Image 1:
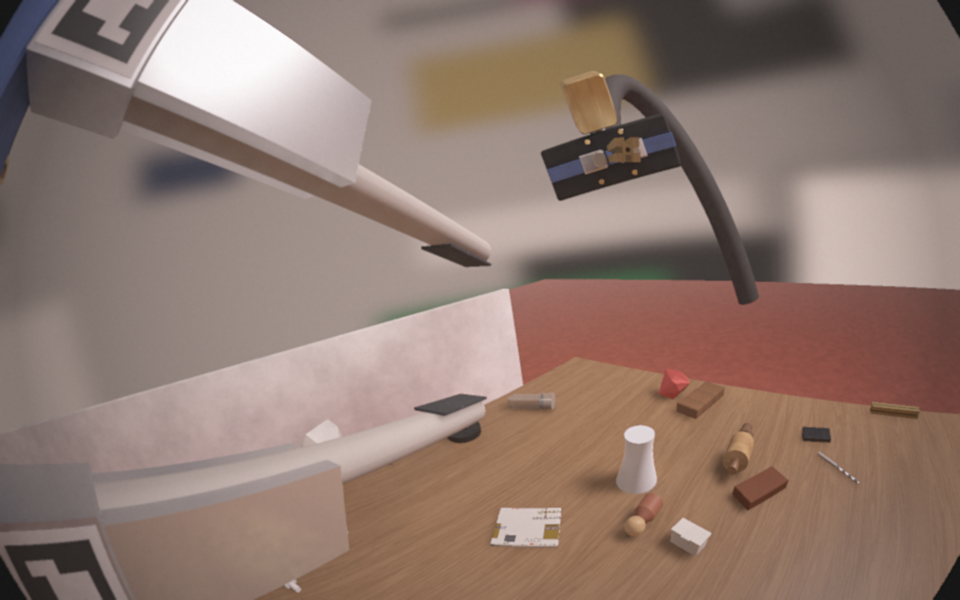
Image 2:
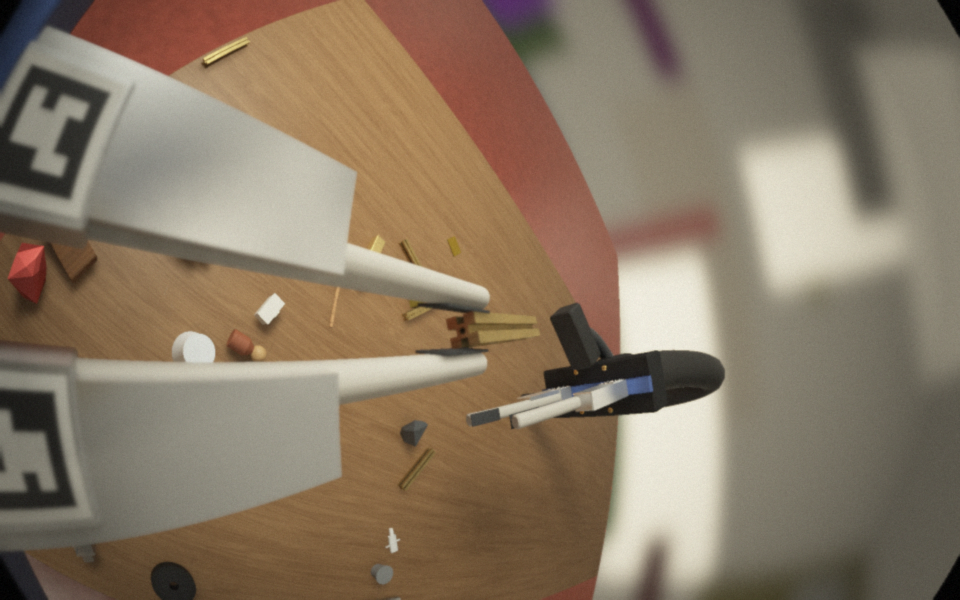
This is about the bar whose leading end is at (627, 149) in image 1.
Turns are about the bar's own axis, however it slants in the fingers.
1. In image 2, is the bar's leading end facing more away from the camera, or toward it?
away

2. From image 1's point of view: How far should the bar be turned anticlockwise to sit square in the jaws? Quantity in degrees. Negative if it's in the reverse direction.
16

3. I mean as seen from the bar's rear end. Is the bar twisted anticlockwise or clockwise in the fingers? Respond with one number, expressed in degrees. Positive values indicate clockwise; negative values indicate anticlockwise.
-16

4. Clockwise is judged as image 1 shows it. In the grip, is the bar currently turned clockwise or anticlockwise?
clockwise

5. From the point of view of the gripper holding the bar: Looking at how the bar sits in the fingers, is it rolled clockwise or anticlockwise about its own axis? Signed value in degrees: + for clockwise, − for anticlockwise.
-16
